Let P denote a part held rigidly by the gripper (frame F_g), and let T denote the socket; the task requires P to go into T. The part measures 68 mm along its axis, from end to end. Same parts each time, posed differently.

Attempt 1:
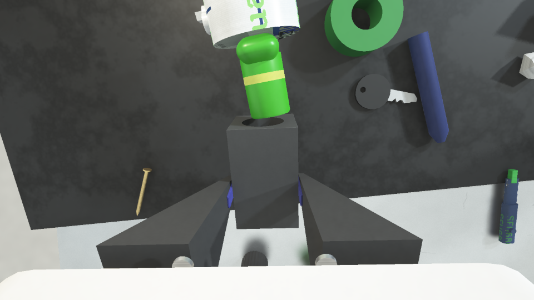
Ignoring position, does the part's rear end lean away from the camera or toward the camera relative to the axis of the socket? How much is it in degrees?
4° away
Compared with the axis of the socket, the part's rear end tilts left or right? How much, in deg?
8° left
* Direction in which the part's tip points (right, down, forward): [0.19, 0.95, 0.26]

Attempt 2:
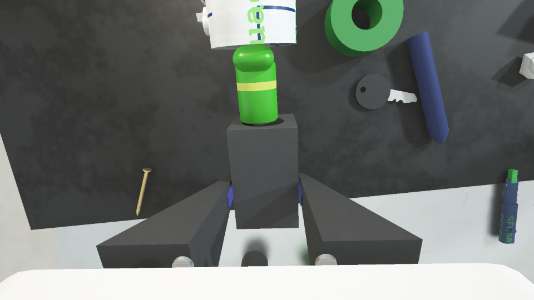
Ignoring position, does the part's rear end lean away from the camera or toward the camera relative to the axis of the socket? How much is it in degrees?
1° toward
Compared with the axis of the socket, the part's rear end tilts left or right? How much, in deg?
1° left
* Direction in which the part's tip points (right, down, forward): [0.06, 0.94, 0.34]

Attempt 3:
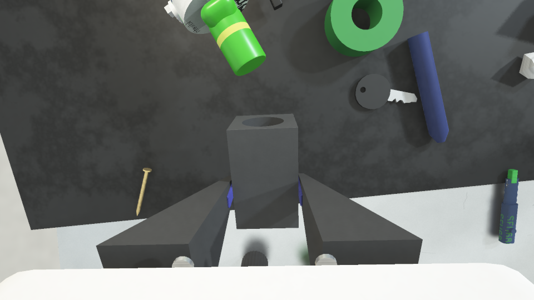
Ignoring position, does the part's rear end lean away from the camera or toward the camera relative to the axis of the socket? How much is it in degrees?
19° away
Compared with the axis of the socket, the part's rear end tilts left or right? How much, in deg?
27° left
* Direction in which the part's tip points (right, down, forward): [0.50, 0.86, 0.02]

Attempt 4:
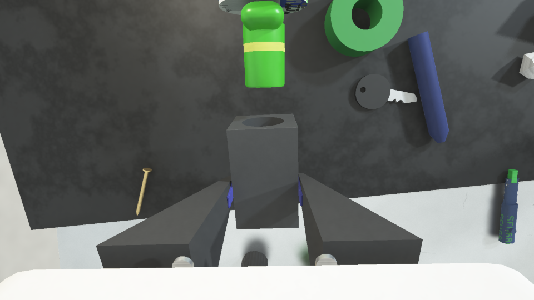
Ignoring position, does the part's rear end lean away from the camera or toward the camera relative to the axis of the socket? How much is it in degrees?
2° away
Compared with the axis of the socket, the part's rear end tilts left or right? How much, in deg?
1° right
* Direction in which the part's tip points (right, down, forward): [0.02, 0.95, 0.30]

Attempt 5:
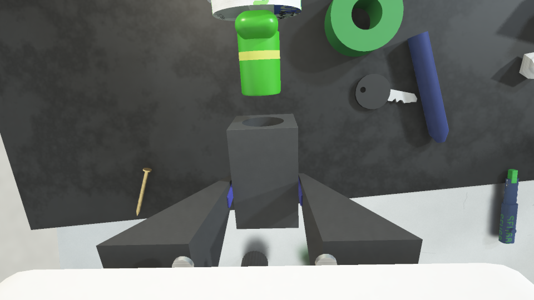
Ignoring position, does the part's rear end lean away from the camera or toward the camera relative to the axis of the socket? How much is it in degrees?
0°
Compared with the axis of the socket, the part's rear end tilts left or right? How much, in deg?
0°
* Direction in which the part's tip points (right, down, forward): [0.05, 0.94, 0.33]

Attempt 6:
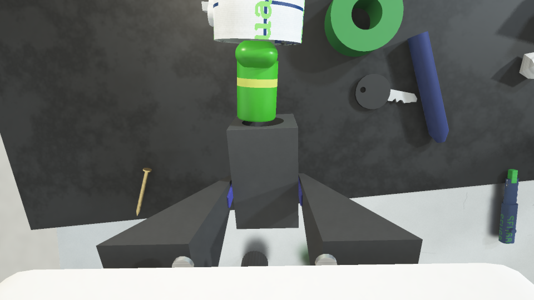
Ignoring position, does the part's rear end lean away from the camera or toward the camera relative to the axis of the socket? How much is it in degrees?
1° toward
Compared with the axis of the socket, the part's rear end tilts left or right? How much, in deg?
5° right
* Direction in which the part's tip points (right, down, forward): [-0.04, 0.94, 0.34]
